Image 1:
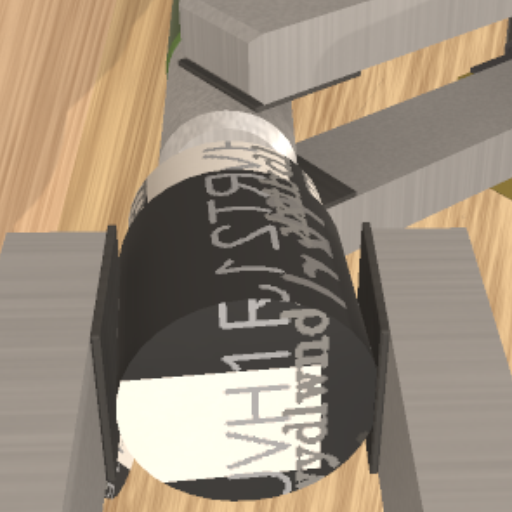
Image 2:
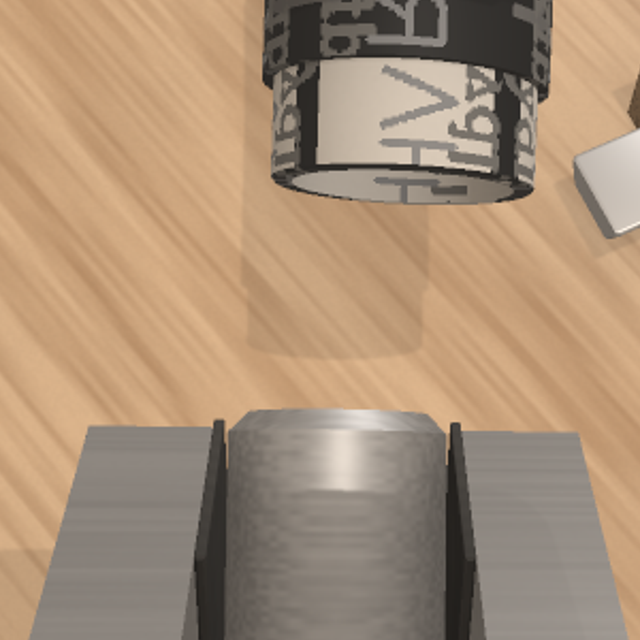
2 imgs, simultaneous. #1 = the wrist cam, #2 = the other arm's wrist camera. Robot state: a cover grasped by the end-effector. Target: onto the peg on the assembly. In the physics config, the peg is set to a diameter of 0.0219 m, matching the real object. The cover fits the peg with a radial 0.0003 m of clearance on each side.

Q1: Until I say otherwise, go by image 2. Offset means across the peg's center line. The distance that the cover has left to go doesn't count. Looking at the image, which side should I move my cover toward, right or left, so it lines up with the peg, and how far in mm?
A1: Left, 6 mm
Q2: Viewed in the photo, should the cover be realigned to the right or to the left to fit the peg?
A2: Left
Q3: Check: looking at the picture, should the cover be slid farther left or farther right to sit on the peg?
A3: Farther left
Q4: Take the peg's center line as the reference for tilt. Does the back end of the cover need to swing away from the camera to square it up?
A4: Yes
